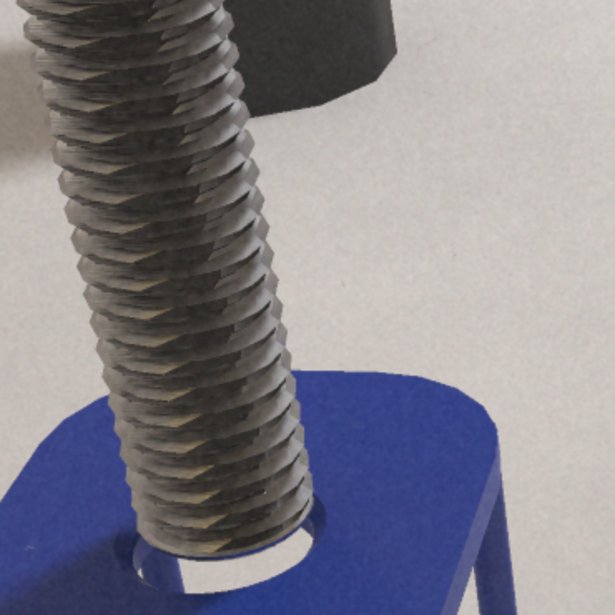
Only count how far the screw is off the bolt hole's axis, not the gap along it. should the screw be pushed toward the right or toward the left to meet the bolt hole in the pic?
toward the left
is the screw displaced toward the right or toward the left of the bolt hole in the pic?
toward the right
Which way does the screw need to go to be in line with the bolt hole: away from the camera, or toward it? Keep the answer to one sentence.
It needs to go toward the camera.
